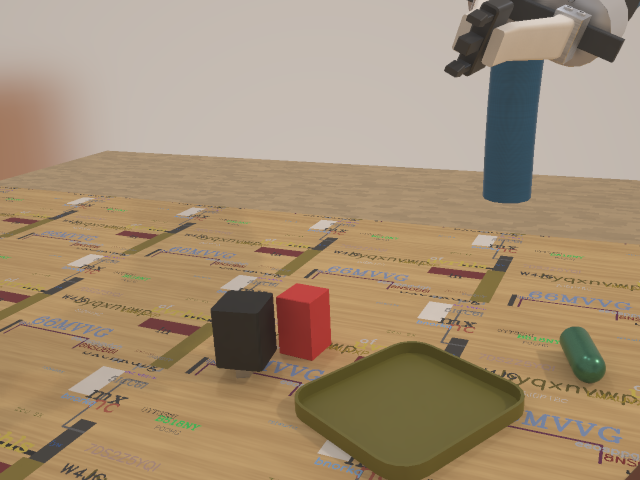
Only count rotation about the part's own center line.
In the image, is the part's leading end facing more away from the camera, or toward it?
toward
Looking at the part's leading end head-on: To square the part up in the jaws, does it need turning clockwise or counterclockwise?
counterclockwise
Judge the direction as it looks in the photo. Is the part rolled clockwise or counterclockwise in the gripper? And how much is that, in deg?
clockwise, 5°
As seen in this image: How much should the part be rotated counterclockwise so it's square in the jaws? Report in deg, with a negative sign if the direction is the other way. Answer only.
5
